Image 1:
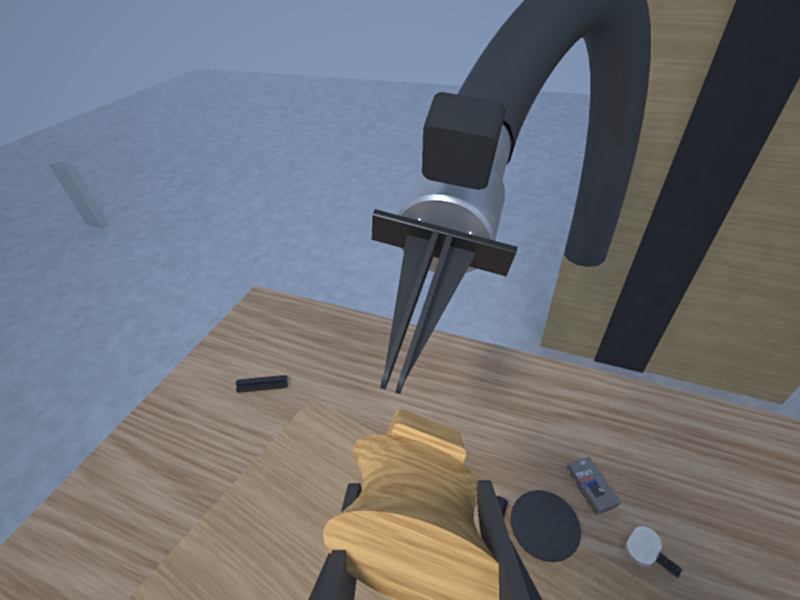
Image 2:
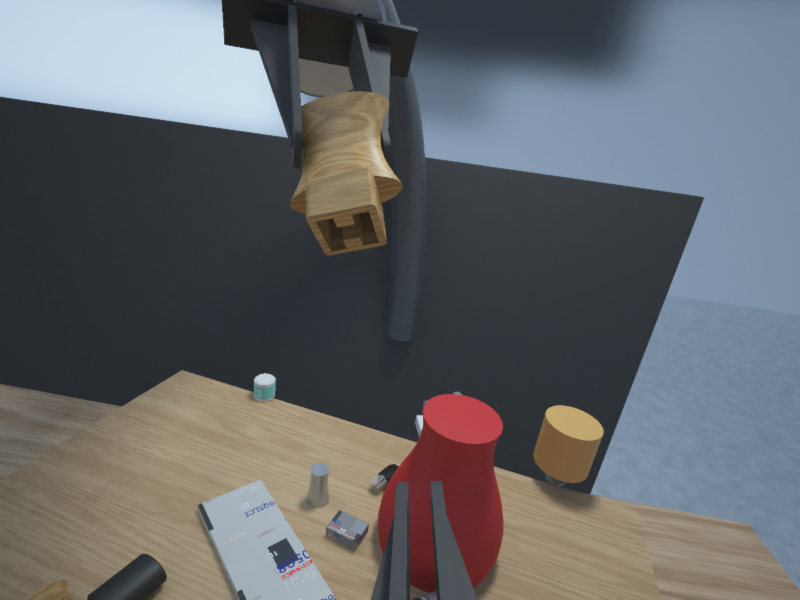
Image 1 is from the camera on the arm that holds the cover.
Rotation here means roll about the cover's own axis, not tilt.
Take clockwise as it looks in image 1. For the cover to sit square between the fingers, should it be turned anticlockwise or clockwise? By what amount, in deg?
24° anticlockwise
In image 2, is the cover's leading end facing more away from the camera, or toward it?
Toward
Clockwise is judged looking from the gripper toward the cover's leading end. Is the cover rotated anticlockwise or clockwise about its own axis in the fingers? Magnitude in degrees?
24° clockwise
